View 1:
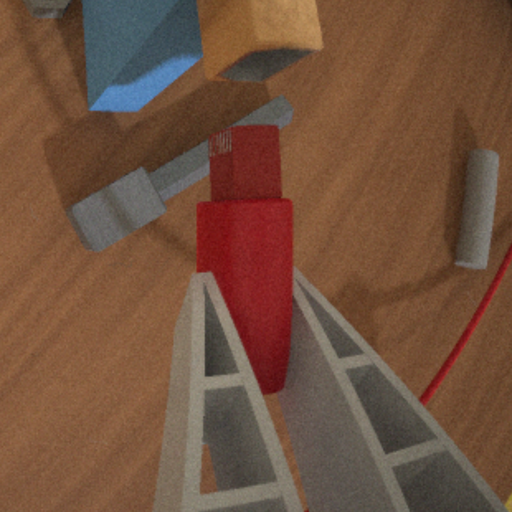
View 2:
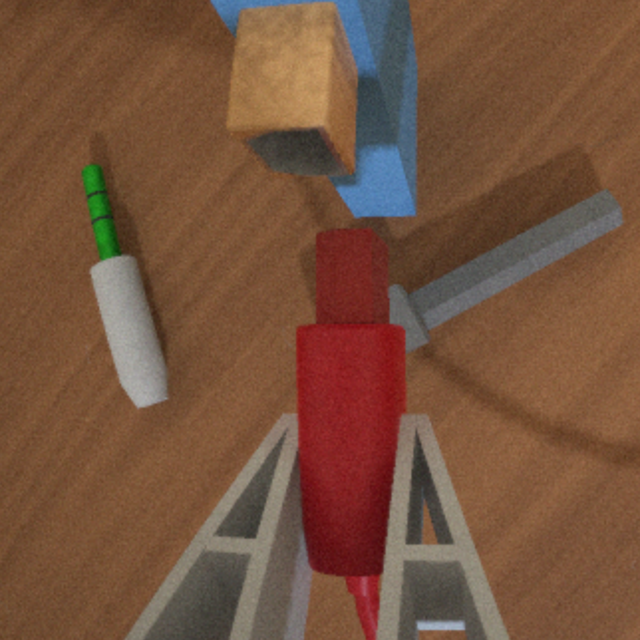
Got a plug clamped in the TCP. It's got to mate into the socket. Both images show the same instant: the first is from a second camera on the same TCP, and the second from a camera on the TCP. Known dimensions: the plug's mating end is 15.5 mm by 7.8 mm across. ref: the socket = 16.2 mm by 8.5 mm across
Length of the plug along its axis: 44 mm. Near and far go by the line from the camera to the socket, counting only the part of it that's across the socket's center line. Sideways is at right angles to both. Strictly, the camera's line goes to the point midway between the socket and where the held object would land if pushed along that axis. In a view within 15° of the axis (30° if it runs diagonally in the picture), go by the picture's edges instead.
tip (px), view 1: (238, 131)
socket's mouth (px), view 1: (261, 65)
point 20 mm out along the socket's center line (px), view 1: (272, 203)
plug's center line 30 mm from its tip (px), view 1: (242, 302)
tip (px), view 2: (353, 237)
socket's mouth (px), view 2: (295, 154)
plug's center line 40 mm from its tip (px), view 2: (359, 525)
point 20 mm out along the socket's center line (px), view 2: (291, 329)
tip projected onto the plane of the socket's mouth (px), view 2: (354, 192)
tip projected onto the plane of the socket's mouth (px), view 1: (235, 95)

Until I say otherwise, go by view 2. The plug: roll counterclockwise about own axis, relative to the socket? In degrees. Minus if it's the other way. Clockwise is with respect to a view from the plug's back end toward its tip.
2

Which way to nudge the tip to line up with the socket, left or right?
left

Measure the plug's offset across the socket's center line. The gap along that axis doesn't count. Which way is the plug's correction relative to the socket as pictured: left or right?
Left

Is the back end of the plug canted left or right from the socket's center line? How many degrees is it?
right, 1°

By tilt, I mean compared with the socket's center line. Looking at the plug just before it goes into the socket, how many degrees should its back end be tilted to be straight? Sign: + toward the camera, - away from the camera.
+2°

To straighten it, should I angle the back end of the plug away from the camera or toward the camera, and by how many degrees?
Toward the camera, 2 degrees

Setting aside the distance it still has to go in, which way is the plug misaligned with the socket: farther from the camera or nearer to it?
Farther

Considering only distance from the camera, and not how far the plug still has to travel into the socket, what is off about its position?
It is too far from the camera

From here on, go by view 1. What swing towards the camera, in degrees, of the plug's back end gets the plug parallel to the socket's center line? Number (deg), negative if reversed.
2
